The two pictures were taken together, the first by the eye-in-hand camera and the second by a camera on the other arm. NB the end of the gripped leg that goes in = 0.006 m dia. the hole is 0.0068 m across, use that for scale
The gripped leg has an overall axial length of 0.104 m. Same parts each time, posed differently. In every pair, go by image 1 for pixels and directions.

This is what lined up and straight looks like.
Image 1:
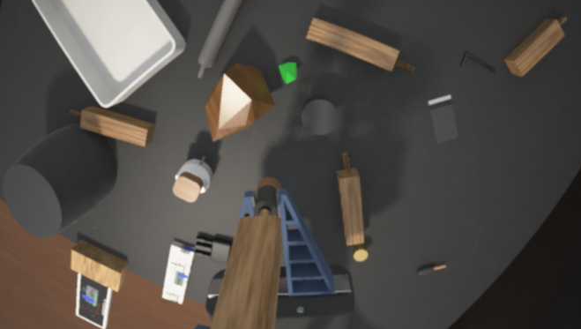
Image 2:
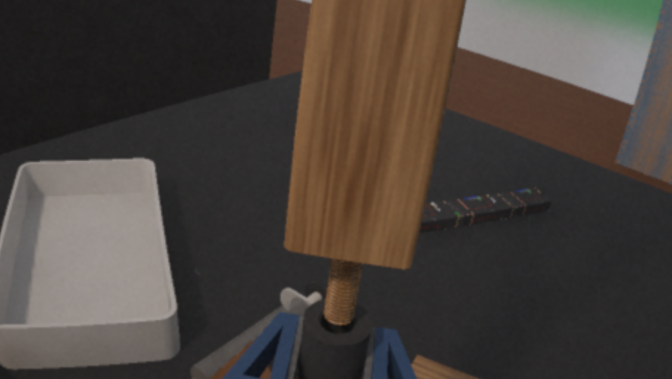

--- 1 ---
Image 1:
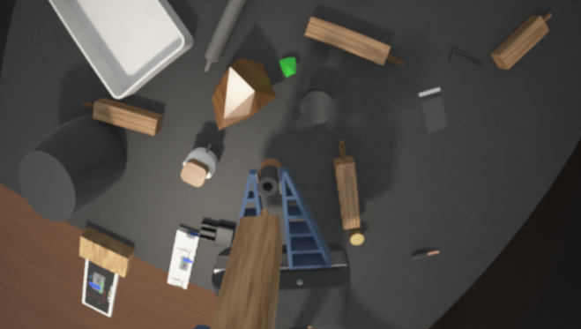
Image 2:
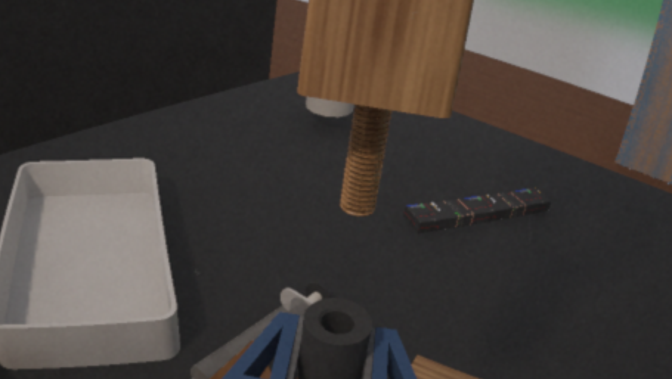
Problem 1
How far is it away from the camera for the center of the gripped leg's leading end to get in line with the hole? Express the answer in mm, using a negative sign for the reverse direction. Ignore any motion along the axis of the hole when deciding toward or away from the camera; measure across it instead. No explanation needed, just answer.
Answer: -3.2

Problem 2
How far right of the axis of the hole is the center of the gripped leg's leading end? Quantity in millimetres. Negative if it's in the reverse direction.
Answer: 1.2
